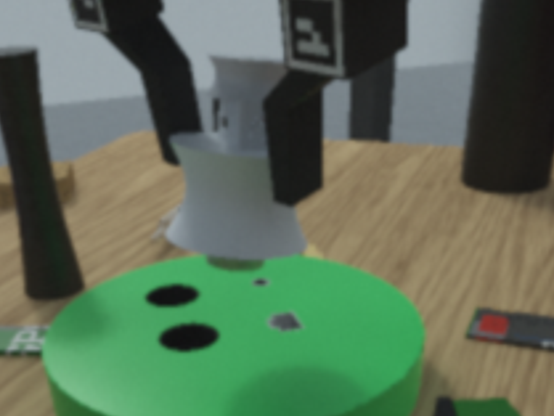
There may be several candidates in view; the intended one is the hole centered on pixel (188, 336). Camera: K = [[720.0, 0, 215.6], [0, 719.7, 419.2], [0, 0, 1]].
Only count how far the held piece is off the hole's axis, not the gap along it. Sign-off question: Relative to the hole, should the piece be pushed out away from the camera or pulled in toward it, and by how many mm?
Out away from the camera, 8.7 mm
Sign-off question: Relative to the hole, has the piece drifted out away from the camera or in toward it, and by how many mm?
In toward the camera, 8.7 mm
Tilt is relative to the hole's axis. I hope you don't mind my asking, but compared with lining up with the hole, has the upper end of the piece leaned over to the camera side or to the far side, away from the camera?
Far side
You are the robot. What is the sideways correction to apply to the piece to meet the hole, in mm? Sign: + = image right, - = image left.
-15.8 mm
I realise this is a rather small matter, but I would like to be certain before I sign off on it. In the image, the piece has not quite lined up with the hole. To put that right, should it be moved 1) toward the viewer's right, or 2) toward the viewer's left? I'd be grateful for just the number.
2
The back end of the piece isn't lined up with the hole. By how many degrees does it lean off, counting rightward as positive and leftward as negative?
+8°
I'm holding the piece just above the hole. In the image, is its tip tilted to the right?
No
